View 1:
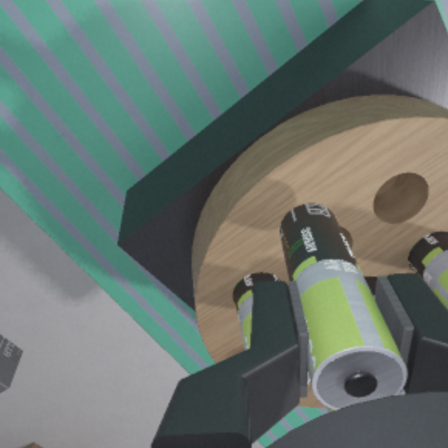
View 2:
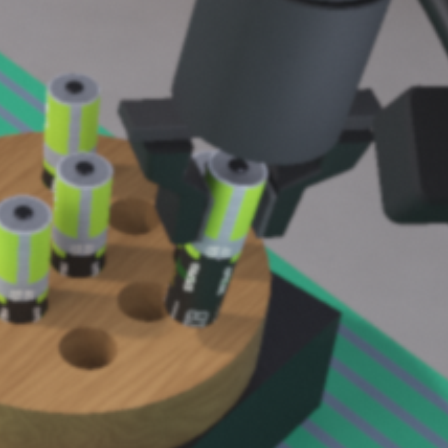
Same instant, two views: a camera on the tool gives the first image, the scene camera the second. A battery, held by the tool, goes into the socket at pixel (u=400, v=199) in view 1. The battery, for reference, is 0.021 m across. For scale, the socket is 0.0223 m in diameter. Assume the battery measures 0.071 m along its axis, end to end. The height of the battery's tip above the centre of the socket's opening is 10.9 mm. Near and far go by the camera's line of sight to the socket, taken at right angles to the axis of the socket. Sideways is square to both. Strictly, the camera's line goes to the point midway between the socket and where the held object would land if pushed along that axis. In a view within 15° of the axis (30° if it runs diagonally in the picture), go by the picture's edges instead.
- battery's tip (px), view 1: [308, 228]
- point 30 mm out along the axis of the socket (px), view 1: [442, 240]
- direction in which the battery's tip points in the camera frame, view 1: [0.00, -0.51, 0.86]
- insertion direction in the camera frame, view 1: [-0.13, -0.53, 0.84]
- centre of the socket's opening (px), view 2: [88, 348]
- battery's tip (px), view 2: [191, 307]
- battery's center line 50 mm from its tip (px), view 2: [223, 209]
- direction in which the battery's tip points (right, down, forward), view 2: [-0.16, 0.66, 0.73]
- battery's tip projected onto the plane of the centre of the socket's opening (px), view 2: [188, 328]
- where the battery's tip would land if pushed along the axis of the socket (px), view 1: [300, 214]

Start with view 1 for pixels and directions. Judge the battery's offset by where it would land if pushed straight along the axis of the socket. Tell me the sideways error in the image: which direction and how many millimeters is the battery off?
Left, 33.2 mm

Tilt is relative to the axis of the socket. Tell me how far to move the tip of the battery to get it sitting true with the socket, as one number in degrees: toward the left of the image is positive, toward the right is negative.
4°

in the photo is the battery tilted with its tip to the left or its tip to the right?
right

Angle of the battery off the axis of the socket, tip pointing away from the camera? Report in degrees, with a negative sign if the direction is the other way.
6

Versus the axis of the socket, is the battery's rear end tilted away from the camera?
no
